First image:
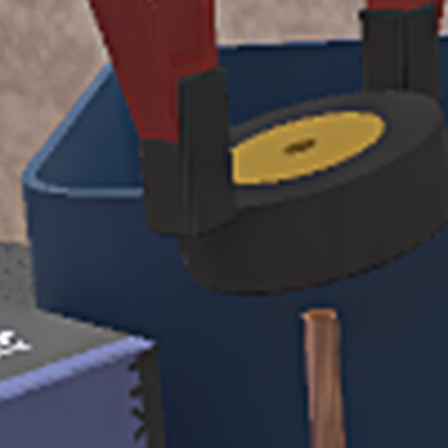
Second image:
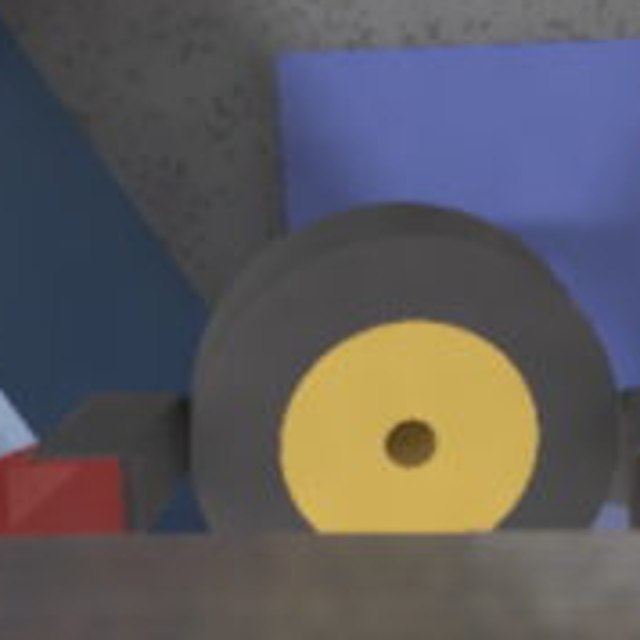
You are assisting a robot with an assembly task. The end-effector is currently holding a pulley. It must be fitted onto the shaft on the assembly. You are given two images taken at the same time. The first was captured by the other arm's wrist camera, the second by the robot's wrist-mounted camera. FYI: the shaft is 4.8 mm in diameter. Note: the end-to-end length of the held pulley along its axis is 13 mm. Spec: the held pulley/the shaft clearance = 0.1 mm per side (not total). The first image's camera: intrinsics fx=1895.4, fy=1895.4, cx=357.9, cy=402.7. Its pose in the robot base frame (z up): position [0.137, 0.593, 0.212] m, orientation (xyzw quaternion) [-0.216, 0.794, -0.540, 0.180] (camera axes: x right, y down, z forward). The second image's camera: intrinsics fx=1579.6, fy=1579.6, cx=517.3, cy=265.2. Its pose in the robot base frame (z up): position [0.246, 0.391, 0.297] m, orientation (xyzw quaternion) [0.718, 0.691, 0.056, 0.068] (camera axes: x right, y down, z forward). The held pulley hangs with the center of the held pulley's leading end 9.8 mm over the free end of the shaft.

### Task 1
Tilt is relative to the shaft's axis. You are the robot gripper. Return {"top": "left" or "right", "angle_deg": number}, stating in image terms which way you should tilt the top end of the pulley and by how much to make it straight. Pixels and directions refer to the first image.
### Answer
{"top": "right", "angle_deg": 12.0}
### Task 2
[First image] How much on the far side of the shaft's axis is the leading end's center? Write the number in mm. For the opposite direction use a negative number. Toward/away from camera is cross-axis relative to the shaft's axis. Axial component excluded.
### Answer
7
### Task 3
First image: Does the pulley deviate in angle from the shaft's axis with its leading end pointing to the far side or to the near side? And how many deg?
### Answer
Far side, 5.2°
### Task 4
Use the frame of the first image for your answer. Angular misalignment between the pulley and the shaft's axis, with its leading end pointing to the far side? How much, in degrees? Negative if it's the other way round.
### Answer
5.2
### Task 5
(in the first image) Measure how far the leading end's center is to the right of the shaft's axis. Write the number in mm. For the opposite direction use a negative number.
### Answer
1
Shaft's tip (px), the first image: (319, 312)
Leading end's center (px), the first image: (324, 232)
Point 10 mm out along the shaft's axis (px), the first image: (315, 244)
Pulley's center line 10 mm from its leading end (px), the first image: (306, 168)
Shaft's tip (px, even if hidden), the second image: (463, 343)
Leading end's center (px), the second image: (395, 393)
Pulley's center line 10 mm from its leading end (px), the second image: (407, 430)
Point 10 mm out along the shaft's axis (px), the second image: (458, 364)
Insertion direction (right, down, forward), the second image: [0.01, -0.18, 0.98]
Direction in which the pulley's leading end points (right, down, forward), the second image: [-0.18, -0.28, 0.94]
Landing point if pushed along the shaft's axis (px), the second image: (404, 370)
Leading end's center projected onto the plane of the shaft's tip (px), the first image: (328, 296)
